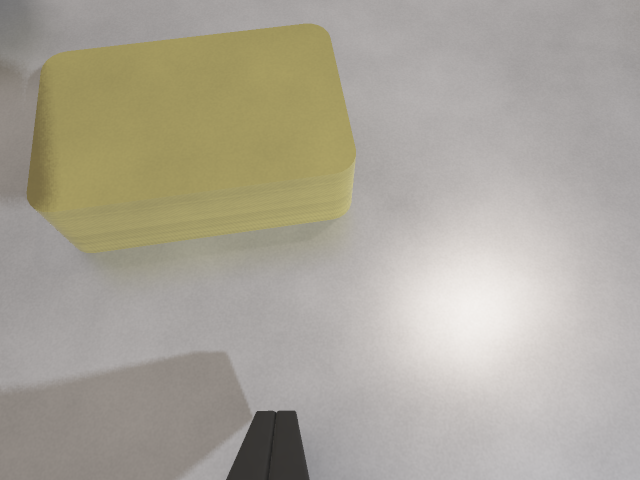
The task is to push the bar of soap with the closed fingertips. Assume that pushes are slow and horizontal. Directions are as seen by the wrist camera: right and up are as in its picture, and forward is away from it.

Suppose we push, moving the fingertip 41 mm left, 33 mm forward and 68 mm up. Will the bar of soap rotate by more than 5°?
Yes.

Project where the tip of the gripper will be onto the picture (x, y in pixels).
(146, 154)
